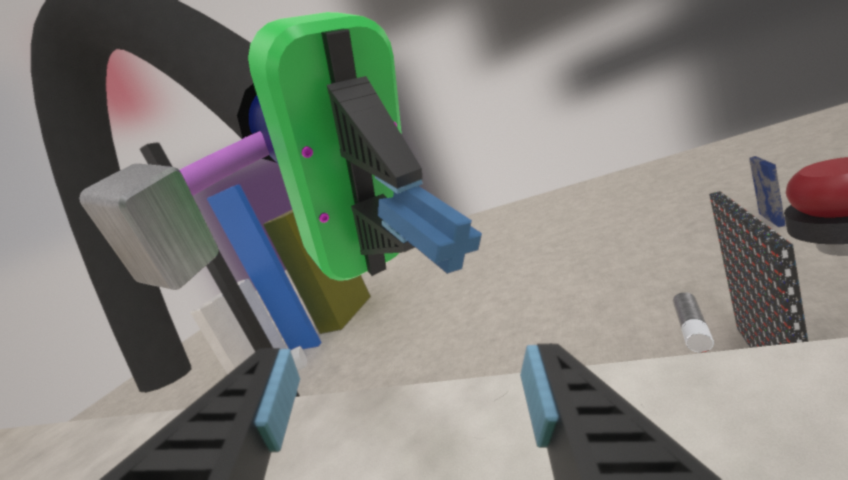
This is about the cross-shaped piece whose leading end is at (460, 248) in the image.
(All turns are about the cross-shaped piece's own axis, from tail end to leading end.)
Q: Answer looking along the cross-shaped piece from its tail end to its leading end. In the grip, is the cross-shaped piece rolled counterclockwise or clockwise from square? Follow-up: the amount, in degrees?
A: 13° counterclockwise
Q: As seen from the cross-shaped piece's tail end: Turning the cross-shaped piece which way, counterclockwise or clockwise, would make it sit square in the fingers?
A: clockwise
